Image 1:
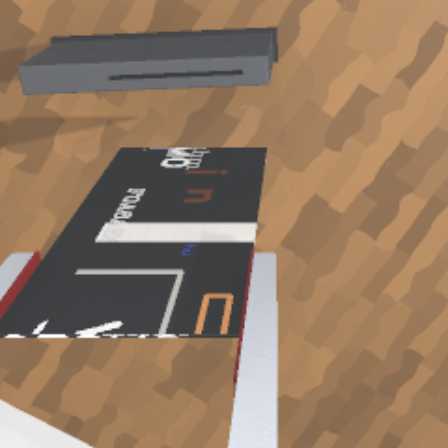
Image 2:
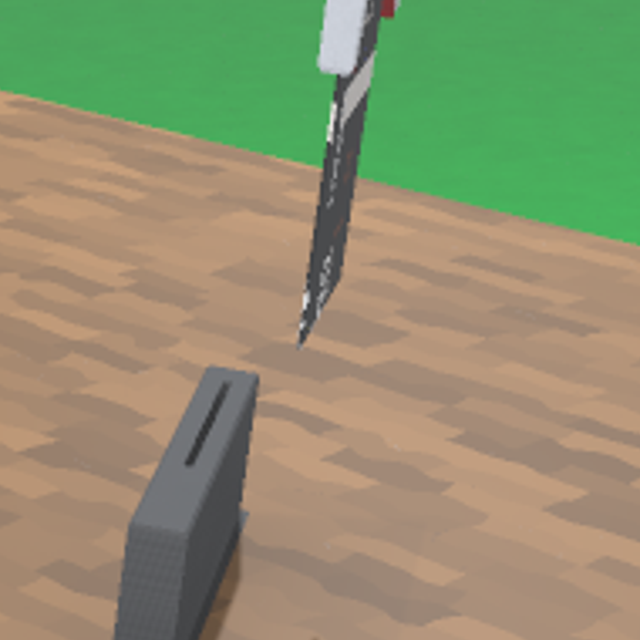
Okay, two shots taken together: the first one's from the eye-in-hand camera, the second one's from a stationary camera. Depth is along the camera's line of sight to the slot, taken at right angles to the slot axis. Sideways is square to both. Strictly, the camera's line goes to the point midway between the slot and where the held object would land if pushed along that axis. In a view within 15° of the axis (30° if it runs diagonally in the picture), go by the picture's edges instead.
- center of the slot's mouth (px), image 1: [175, 75]
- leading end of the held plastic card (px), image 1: [194, 148]
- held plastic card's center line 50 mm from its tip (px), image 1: [158, 232]
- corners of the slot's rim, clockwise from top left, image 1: [107, 75], [242, 70], [242, 74], [108, 80]
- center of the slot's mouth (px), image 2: [208, 422]
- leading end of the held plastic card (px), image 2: [319, 312]
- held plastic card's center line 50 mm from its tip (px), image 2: [351, 96]
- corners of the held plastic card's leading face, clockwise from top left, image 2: [336, 279], [339, 280], [301, 348], [297, 347]
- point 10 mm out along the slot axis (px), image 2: [214, 380]
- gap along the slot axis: 26.4 mm
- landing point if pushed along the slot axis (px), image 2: [302, 422]
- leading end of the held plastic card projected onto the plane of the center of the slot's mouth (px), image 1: [206, 118]
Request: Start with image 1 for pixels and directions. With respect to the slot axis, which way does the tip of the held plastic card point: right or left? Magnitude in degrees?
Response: 0°
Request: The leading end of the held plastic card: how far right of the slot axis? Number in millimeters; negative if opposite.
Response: 19.6
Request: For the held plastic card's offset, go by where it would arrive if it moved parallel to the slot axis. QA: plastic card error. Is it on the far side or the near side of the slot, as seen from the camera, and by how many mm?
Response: Far side, 11.2 mm
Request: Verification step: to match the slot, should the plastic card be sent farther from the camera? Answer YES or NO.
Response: NO
